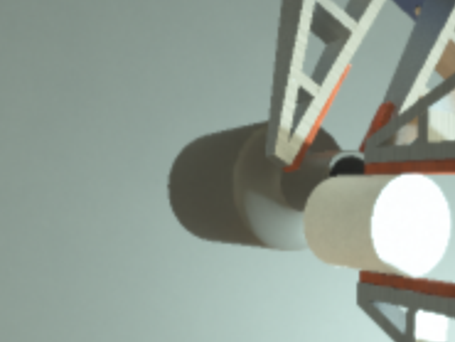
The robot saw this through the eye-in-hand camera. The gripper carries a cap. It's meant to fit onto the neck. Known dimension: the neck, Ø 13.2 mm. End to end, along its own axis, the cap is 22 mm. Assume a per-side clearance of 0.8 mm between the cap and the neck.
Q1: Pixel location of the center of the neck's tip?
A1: x=351, y=182
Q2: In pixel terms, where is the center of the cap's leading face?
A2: x=340, y=221
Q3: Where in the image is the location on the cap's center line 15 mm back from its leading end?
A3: x=388, y=224
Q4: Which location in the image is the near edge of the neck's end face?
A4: x=323, y=181
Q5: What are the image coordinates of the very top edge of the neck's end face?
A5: x=351, y=149
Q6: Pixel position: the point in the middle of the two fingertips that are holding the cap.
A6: x=369, y=222
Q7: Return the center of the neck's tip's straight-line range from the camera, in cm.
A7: 14.3 cm
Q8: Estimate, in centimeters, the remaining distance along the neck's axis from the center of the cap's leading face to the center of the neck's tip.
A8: 0.06 cm
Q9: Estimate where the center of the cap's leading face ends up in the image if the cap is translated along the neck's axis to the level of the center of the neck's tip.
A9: x=338, y=221
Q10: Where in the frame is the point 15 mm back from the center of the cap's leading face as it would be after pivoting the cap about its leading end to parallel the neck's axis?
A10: x=385, y=224
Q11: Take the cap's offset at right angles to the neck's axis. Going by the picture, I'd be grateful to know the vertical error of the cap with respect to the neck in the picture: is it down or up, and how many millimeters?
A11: Down, 7.9 mm
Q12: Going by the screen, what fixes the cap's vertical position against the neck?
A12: Bring it higher
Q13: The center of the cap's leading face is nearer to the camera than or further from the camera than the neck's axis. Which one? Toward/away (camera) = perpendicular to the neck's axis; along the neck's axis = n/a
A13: Nearer
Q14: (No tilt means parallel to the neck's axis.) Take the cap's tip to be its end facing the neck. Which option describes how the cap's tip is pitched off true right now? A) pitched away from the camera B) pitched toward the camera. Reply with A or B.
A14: B
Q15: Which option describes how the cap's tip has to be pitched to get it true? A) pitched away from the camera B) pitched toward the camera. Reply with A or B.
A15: A
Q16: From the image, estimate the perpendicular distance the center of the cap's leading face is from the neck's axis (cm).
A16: 0.84
